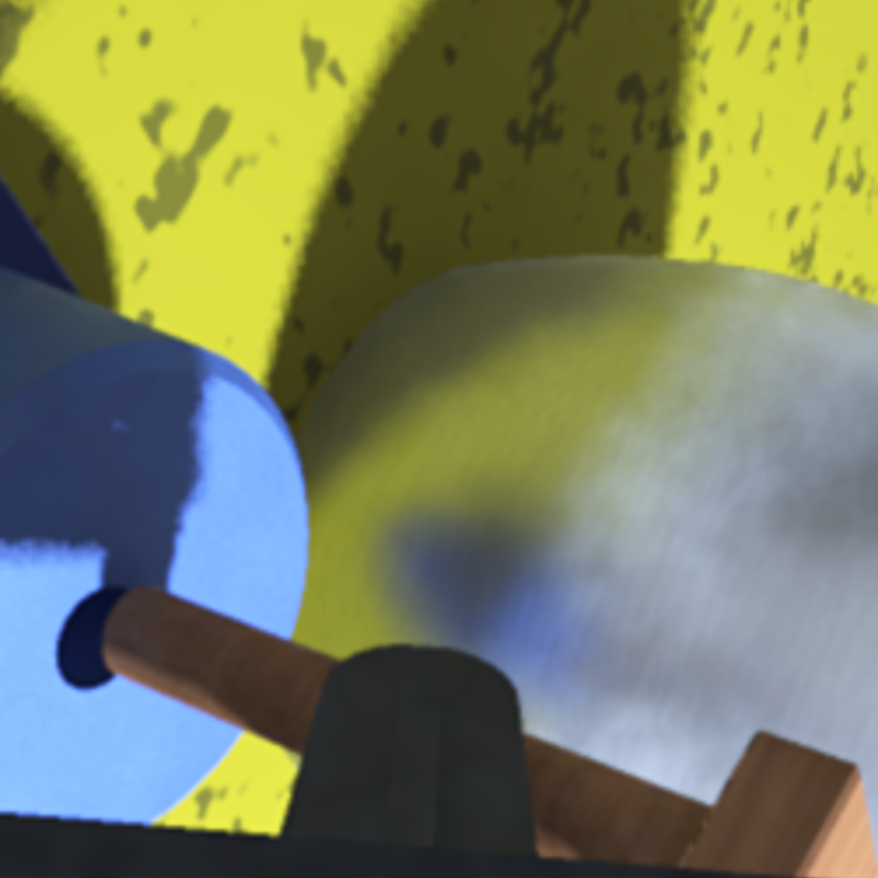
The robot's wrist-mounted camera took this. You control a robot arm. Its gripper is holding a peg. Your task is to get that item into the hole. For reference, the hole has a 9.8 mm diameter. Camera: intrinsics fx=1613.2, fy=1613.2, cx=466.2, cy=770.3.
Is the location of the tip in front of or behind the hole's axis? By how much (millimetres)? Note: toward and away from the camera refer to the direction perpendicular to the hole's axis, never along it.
2 mm behind
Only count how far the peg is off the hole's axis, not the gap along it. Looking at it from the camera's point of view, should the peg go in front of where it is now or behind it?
front
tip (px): [138, 632]
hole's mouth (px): [99, 638]
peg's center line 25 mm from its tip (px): [360, 724]
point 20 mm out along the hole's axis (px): [266, 729]
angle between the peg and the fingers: 55.2 degrees
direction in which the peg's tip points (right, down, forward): [-0.81, -0.34, 0.48]
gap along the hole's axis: 1 mm
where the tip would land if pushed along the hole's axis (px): [127, 626]
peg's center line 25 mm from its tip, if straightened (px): [351, 745]
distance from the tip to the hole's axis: 3 mm
